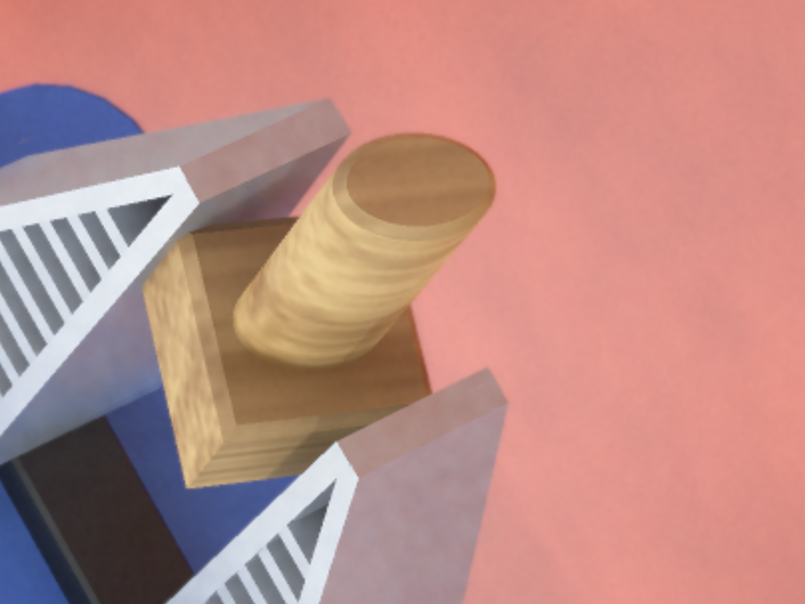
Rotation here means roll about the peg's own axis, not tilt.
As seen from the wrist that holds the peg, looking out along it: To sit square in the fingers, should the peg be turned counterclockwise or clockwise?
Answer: clockwise
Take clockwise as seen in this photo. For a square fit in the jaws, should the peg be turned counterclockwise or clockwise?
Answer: counterclockwise
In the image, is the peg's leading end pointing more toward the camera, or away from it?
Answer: toward
